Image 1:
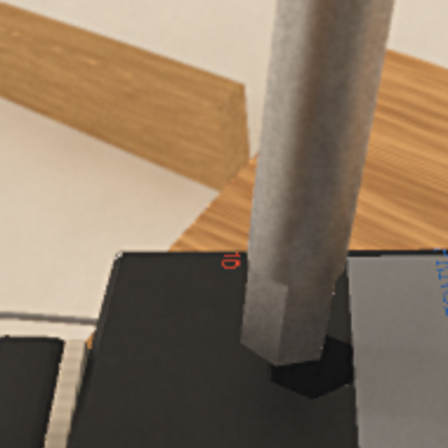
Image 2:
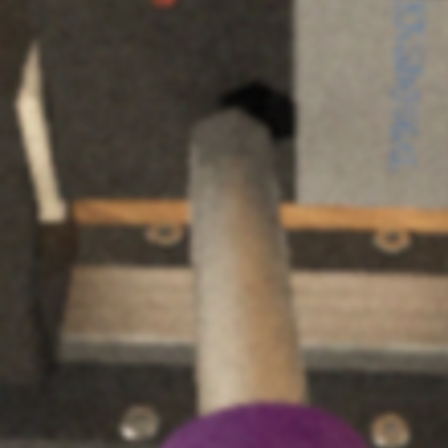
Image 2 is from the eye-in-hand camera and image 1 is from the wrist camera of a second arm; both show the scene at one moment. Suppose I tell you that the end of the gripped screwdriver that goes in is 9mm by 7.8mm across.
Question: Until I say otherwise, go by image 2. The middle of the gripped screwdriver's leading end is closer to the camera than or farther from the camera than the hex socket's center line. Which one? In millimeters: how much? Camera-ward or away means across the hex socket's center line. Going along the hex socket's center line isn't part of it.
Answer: 1.0 mm farther

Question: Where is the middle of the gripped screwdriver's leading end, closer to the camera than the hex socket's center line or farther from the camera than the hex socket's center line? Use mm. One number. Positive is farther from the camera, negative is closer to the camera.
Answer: 1.0

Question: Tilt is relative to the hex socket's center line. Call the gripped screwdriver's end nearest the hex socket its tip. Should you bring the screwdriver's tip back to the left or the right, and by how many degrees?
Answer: The right, 7°

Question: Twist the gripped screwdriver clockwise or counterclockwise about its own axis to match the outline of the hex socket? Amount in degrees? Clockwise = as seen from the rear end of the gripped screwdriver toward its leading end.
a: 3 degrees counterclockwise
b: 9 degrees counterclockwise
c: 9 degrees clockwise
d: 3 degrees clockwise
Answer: b

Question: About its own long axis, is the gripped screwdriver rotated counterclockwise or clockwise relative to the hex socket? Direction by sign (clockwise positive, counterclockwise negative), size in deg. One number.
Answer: 9

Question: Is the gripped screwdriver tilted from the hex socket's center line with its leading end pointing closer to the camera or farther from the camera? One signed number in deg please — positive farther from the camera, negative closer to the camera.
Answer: 6

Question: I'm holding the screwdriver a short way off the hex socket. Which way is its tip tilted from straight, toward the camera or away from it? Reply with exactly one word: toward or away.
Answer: away
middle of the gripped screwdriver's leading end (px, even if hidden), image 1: (283, 340)
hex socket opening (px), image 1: (312, 360)
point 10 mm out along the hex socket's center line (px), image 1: (312, 287)
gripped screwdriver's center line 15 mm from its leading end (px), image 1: (303, 210)
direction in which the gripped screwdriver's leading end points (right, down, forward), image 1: [-0.13, 0.84, 0.52]
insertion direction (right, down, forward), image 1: [0.01, 0.80, 0.60]
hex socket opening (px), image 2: (257, 118)
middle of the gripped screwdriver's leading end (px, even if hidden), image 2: (228, 142)
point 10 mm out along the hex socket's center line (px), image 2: (251, 175)
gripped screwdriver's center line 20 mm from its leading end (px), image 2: (239, 251)
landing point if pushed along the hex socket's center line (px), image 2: (231, 122)
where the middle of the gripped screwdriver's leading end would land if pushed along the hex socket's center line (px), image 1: (284, 364)
